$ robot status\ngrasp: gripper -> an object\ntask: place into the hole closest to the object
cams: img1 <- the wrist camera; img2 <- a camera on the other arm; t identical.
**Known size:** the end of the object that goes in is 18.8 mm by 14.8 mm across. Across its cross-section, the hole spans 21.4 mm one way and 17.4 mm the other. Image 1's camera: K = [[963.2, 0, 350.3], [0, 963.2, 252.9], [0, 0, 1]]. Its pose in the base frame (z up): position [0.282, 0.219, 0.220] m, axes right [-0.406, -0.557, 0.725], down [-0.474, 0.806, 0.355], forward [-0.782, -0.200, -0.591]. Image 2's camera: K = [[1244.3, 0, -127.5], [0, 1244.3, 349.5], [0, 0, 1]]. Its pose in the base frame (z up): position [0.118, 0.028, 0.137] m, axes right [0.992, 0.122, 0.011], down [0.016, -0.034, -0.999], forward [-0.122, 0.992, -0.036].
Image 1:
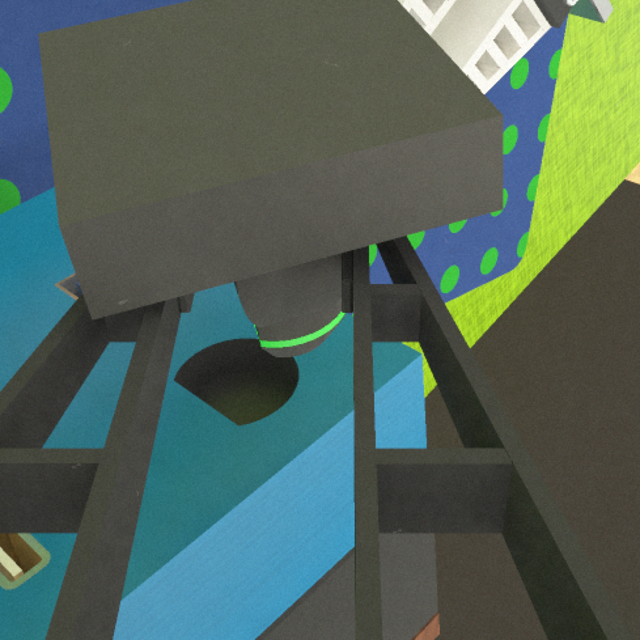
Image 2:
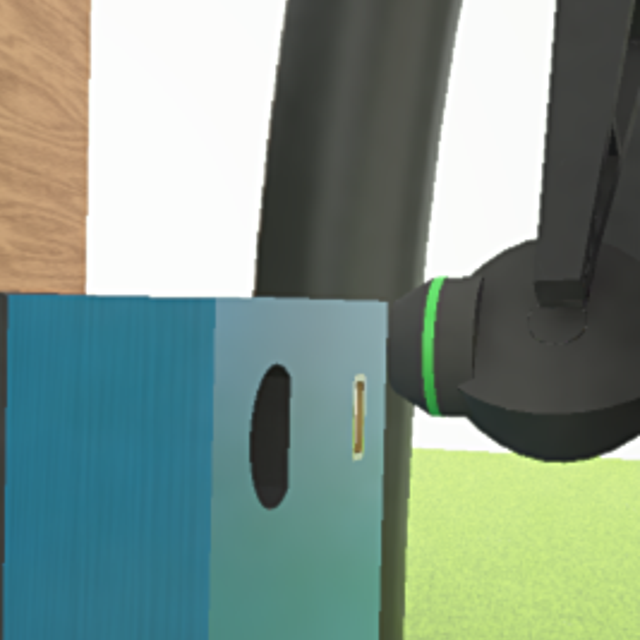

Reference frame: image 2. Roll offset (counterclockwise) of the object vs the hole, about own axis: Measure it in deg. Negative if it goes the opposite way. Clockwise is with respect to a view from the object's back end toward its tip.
-29.7
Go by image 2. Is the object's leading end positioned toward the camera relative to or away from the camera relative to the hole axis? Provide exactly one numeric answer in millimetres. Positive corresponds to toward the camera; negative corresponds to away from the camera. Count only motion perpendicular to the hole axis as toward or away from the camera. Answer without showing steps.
3.2
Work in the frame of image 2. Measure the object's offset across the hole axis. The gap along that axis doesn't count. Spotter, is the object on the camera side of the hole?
Yes
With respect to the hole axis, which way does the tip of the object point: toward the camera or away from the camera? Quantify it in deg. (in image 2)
toward, 2.3°
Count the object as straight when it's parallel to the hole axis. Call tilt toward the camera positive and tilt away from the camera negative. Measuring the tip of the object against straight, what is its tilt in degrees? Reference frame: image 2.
+2.3°
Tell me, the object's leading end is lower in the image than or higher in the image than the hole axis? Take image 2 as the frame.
higher
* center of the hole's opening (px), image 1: (235, 380)
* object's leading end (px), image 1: (290, 328)
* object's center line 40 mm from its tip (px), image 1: (245, 91)
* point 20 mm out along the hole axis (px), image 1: (216, 286)
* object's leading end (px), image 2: (396, 346)
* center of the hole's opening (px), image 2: (275, 436)
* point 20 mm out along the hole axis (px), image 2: (420, 447)
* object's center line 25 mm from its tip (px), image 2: (609, 350)
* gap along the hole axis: 17.1 mm
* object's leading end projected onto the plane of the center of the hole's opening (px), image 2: (271, 342)
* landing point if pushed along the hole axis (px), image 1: (302, 409)
